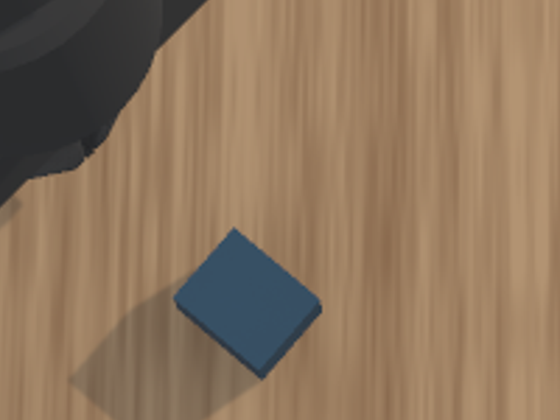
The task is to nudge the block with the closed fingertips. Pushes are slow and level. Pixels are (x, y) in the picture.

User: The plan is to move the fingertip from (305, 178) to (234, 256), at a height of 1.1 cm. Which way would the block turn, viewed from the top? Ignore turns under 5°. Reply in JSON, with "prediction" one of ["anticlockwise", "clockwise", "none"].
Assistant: {"prediction": "anticlockwise"}
